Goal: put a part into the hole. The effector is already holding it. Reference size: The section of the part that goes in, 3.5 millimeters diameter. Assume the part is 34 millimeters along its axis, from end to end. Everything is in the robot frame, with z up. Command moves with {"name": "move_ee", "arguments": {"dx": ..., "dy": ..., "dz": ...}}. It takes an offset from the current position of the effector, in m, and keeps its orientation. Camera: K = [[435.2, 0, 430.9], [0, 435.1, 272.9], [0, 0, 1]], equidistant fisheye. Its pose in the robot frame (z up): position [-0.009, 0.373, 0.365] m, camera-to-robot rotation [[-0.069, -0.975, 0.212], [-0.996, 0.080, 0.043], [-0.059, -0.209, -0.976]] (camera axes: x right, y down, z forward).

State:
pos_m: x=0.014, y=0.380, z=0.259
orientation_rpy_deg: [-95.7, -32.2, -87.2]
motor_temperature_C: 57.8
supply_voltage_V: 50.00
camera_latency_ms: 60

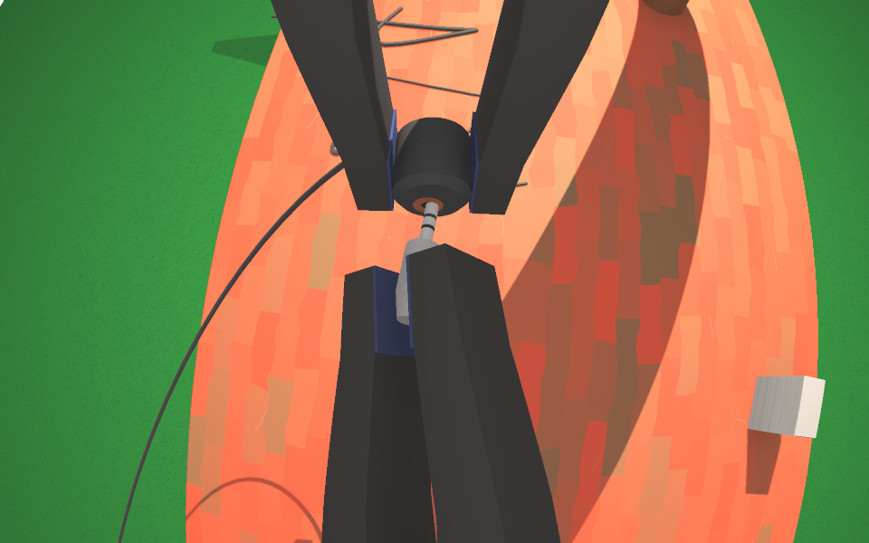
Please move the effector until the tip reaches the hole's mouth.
{"name": "move_ee", "arguments": {"dx": 0.002, "dy": 0.001, "dz": -0.005}}
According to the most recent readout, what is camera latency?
60 ms
